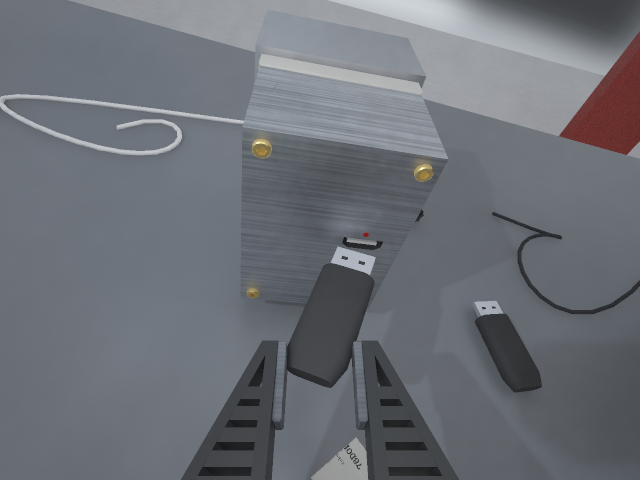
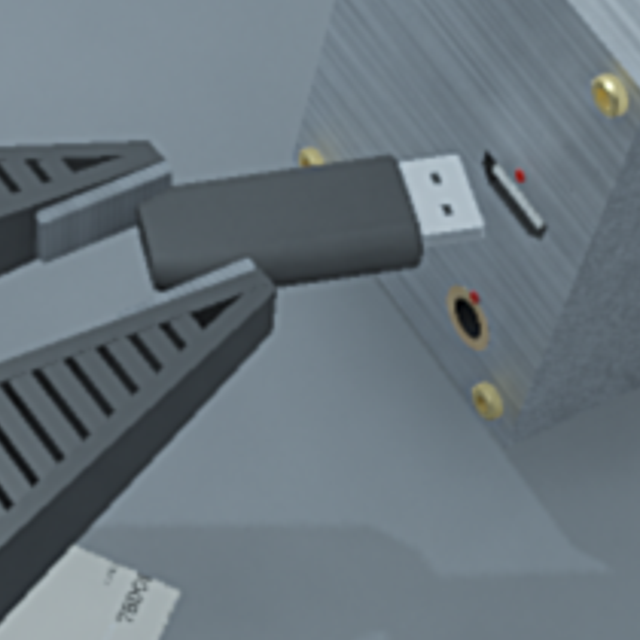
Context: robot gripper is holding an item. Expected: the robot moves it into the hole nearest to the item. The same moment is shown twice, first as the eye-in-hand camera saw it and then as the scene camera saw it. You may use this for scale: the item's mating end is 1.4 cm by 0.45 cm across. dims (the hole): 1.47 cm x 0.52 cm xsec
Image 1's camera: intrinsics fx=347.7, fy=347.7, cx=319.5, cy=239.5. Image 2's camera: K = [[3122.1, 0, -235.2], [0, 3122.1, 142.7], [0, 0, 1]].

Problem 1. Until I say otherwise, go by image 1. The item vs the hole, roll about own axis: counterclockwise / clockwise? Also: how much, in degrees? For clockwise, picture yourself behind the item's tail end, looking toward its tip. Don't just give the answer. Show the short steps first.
Across its tip, its midline runs from x=337, y=249 to x=375, y=260
Matched to the hole, that would run from x=338, y=247 to x=374, y=262
So it's rolled about 10° counterclockwise
Answer: 10° counterclockwise
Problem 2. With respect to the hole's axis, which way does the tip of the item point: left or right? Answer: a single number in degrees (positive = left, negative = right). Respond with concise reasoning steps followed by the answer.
Tip at x=356, y=255
30 mm back along its center line: x=328, y=328
If it were straight, that would be at x=363, y=331
The difference has a component of 34.6 px left
At about 3.28 px/mm, that's 34.6 / 3.28 = 10.5 mm
Its tail end leans asin(10.5 / 30) = 20° that way, so its tip points right
Answer: -20
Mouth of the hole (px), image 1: x=361, y=244
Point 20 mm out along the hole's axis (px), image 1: x=366, y=289
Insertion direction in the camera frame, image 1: [0.00, -0.74, 0.67]
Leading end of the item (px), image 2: x=470, y=200
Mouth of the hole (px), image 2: x=512, y=198
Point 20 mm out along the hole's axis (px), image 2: x=392, y=249
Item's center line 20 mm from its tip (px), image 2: x=328, y=221
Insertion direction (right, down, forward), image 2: [0.89, -0.34, 0.29]
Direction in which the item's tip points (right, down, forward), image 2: [0.99, -0.14, 0.01]
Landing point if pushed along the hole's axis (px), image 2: x=501, y=187
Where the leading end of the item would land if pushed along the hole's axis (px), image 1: x=355, y=244
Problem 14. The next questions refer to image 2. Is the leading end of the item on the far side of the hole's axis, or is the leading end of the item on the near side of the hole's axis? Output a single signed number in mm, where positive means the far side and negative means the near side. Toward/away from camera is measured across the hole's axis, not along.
1.5
